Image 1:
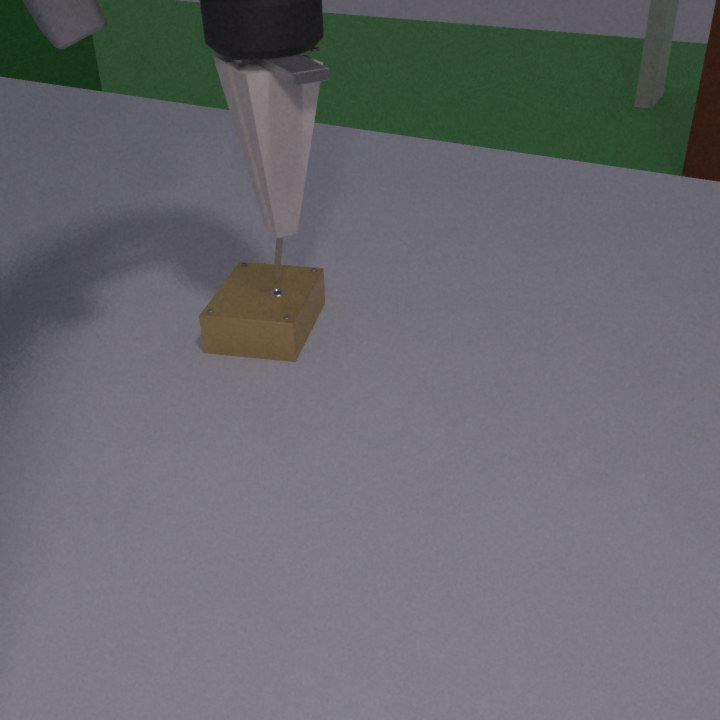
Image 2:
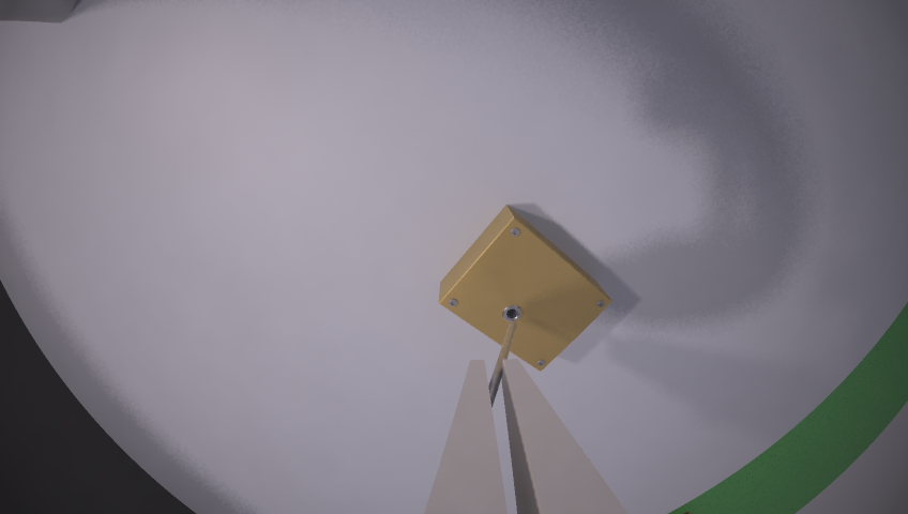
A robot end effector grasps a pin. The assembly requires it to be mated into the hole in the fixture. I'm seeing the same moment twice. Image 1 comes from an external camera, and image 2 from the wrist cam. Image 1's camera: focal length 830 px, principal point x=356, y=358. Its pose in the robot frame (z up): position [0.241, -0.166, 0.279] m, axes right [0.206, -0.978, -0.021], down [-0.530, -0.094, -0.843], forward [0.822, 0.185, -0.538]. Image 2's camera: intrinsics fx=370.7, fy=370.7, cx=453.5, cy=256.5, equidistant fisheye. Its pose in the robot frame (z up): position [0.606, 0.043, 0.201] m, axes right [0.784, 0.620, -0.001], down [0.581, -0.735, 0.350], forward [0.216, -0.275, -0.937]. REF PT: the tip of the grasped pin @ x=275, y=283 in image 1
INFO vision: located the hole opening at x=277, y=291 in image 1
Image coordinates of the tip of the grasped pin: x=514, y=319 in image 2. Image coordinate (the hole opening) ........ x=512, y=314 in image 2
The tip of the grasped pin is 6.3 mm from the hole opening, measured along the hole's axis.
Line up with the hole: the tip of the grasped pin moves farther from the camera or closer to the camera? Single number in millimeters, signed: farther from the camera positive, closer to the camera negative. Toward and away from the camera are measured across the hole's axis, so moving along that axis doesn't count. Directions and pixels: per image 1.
-0.3

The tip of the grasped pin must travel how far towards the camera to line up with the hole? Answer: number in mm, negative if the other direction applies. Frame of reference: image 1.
0.3

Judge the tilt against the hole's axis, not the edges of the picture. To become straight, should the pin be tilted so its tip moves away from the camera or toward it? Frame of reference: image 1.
It should be tilted so its tip moves toward the camera.

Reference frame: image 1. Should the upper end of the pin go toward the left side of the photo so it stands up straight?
Yes

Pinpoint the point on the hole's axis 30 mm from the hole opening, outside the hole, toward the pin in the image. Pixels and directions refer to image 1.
x=273, y=249

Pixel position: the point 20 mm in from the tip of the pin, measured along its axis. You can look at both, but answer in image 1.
x=277, y=259

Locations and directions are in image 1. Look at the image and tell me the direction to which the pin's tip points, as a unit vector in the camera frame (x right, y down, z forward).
[-0.14, 0.67, 0.73]

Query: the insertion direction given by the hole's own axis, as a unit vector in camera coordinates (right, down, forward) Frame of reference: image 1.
[0.02, 0.84, 0.54]

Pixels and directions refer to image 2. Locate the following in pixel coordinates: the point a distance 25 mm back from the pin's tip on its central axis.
x=506, y=346

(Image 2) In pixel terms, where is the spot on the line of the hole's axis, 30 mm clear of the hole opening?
x=520, y=345

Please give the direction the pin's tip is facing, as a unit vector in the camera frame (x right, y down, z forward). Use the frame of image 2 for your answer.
[0.30, -0.36, 0.88]

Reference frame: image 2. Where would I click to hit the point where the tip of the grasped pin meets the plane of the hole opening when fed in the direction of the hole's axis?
x=513, y=313

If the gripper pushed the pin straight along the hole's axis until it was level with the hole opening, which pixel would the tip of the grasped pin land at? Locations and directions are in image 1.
x=276, y=291
